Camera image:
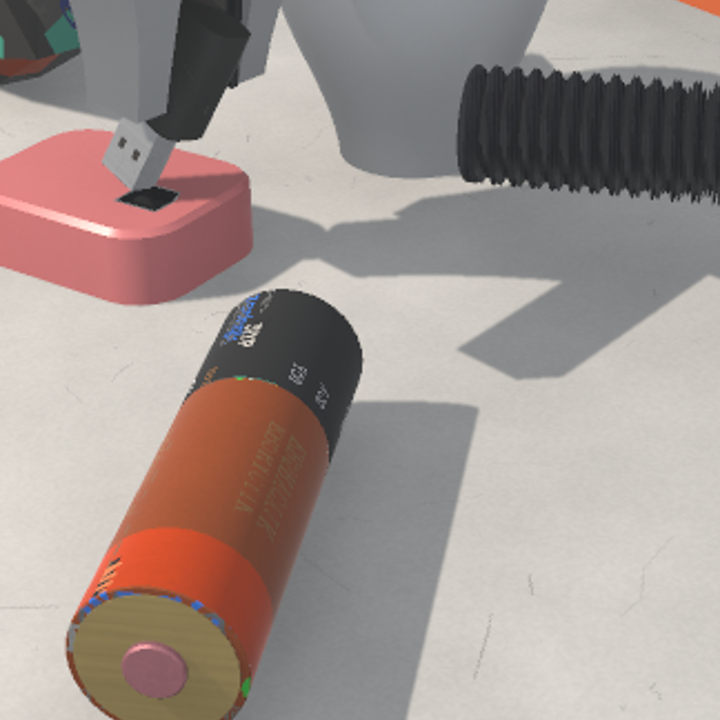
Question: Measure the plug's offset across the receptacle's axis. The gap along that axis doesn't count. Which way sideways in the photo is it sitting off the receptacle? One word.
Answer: left
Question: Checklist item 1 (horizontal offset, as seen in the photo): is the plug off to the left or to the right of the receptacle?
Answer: Left
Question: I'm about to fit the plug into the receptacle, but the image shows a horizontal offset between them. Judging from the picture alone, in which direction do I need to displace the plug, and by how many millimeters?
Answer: Right, 2.9 mm.
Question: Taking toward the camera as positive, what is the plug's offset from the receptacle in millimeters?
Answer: -2.7 mm
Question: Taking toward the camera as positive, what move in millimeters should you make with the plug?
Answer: 2.7 mm
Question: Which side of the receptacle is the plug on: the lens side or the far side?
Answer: the far side
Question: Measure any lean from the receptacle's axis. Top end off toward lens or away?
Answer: toward
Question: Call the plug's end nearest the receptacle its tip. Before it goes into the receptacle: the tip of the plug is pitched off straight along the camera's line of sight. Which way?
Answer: Away from the lens
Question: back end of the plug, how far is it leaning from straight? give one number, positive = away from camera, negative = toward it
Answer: -7°
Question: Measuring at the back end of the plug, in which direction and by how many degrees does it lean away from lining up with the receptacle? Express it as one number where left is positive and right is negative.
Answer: -27°
